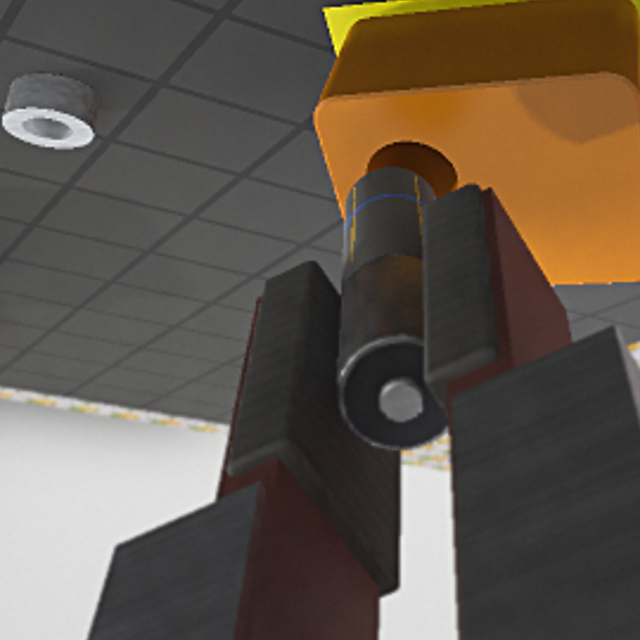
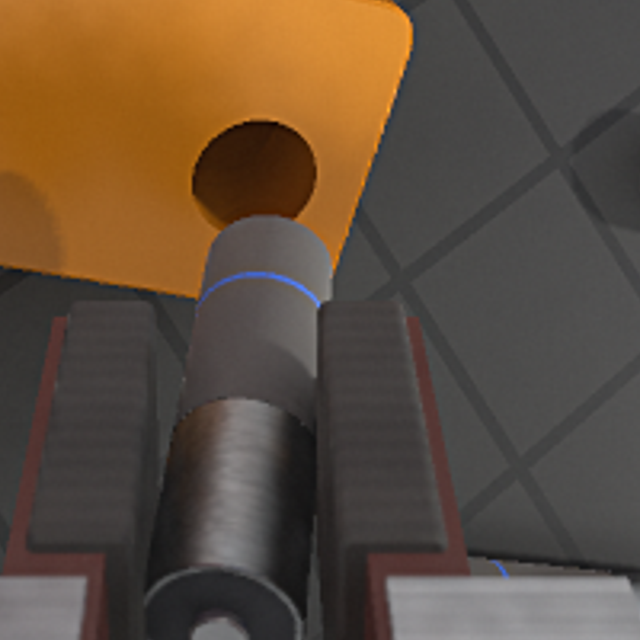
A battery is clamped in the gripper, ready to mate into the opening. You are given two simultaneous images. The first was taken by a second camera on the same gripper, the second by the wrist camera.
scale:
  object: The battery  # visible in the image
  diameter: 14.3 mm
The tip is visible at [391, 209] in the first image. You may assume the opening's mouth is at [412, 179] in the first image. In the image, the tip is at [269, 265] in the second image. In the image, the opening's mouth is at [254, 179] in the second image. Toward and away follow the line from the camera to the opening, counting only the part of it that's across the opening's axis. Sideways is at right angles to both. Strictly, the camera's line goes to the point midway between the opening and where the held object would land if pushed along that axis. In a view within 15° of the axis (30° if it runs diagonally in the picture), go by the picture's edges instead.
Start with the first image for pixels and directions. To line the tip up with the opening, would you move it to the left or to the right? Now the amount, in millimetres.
1.9 mm right
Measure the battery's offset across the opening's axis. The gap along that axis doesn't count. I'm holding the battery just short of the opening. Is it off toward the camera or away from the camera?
It's off toward the camera.
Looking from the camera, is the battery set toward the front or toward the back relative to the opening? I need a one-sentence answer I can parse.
It is set toward the front.
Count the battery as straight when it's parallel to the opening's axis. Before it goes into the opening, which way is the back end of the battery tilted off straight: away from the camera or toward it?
The back end is tilted 19° toward the camera.
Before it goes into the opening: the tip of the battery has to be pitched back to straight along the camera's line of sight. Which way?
Toward the lens
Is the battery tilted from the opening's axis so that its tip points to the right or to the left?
left
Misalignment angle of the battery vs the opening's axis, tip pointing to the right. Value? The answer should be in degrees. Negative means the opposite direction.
-8
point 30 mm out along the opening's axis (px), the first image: [377, 310]
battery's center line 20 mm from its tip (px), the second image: [253, 385]
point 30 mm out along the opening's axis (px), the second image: [321, 303]
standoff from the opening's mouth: 13.3 mm
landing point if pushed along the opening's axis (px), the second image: [243, 213]
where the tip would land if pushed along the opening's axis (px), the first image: [406, 157]
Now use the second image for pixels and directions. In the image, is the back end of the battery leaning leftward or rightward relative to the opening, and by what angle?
Leftward, 20°
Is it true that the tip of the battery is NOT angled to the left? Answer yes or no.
yes
